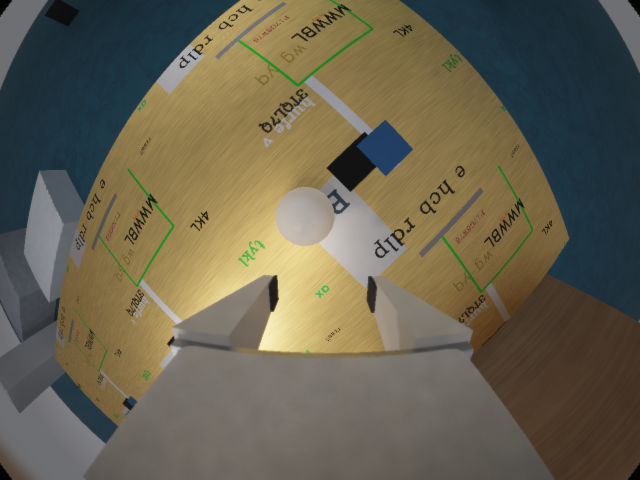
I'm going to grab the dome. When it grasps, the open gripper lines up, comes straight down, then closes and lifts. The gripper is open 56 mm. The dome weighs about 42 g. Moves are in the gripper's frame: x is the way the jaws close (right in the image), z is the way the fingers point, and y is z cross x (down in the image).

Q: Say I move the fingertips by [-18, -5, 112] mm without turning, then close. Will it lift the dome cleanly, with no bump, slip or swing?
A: No.

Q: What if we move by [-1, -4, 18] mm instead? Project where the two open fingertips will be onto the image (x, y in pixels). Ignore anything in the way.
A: [281, 271] and [362, 272]

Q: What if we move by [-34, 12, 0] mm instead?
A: [230, 300] and [313, 304]

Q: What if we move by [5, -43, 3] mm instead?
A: [285, 219] and [378, 220]

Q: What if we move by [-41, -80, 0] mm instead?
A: [211, 160] and [300, 155]
